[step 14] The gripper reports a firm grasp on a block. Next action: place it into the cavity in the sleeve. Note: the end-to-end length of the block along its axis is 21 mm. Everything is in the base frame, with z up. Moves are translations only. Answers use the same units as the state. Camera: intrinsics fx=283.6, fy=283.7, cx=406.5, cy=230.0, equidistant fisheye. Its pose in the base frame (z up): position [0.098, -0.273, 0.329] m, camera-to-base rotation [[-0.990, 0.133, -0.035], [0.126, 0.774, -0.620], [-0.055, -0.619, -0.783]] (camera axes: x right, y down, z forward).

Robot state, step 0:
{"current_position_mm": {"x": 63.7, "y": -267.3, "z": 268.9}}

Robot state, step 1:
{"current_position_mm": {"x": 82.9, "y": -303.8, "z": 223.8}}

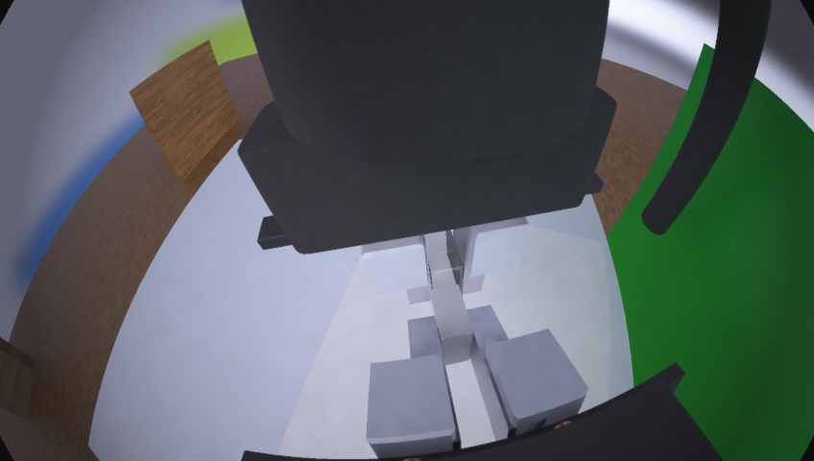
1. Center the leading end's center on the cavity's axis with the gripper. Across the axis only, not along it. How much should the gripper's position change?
{"x": -3.2, "y": 0.9, "z": -4.6}
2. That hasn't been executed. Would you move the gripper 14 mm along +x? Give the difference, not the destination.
{"x": 14.0, "y": 0.0, "z": 0.0}
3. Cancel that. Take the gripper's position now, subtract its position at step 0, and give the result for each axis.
{"x": 19.2, "y": -36.5, "z": -45.1}
